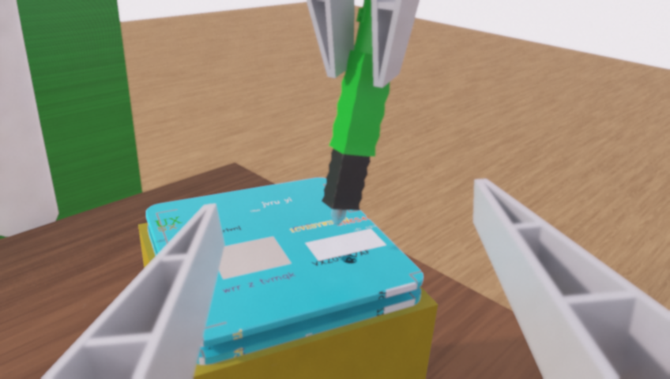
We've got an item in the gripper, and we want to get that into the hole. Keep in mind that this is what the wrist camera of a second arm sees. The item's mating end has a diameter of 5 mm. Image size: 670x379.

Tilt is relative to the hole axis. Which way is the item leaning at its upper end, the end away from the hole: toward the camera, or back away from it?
Back away from it

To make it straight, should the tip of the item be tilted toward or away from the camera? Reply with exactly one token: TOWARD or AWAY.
AWAY

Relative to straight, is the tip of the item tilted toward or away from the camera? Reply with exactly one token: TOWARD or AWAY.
TOWARD

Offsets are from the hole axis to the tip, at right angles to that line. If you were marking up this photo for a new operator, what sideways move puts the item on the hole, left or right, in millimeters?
Right, 5 mm

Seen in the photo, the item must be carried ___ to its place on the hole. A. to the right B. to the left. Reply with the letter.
A

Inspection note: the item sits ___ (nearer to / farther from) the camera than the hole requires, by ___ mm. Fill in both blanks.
Farther from, 4 mm

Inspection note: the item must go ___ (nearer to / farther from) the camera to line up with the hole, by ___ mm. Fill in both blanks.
Nearer to, 4 mm

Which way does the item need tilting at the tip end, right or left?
Right

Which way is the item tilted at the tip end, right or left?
Left

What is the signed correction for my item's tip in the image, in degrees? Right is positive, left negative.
8°
